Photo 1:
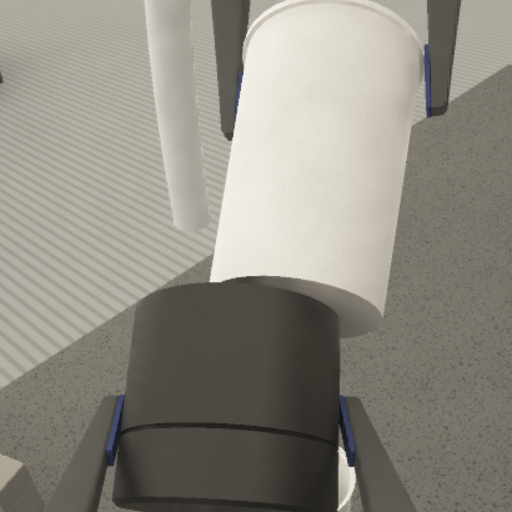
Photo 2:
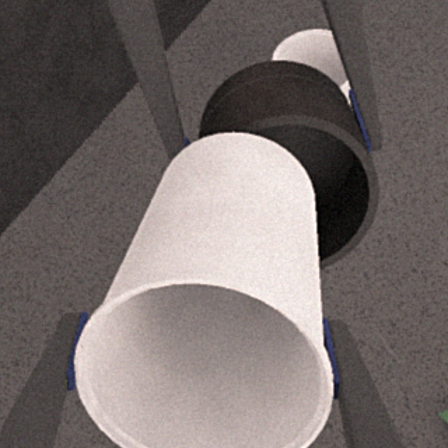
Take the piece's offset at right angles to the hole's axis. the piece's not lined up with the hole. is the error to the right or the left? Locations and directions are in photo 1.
to the right
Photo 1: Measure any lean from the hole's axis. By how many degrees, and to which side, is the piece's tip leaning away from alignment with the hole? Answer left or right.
6 degrees, left
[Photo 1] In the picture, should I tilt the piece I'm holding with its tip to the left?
No
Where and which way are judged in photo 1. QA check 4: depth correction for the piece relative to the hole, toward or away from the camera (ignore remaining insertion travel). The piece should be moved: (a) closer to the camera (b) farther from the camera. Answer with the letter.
b
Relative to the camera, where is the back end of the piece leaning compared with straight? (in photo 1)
Toward the camera
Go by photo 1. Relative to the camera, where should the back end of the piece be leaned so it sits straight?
Away from the camera
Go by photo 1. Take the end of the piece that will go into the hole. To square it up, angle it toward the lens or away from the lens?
Toward the lens
